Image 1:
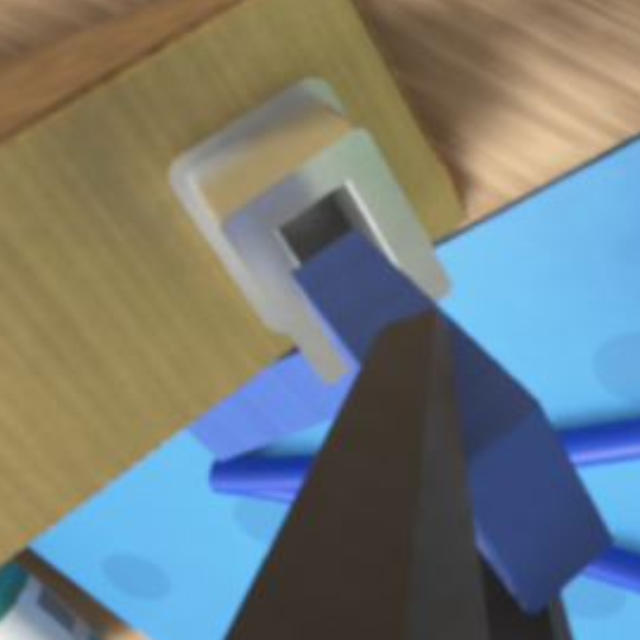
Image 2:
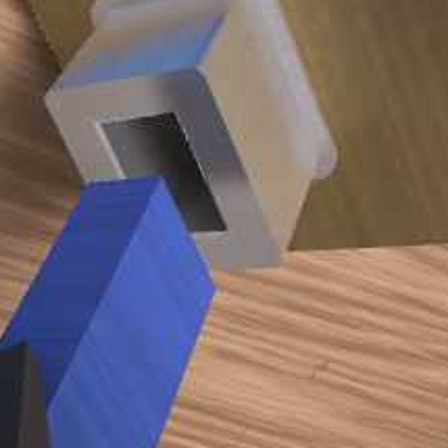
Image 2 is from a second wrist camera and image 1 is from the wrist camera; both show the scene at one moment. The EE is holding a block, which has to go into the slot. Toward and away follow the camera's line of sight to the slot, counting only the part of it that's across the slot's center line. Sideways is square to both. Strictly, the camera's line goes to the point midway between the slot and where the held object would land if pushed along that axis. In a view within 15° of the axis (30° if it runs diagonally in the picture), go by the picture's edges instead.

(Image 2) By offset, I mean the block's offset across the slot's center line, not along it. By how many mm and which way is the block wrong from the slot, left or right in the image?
1.8 mm right

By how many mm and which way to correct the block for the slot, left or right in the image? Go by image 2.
1.8 mm left

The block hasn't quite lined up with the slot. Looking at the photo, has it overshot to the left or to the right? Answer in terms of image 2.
It has overshot to the right.

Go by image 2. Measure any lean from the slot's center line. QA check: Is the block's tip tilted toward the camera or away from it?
The tip is tilted 2° toward the camera.

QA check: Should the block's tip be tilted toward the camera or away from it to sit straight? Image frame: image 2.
The tip should be tilted 2° away from the camera.

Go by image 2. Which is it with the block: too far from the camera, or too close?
Too close to the camera, 1.4 mm.

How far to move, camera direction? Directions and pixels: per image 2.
1.4 mm away from the camera.

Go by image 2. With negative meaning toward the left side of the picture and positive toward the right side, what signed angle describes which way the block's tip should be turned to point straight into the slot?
+2°
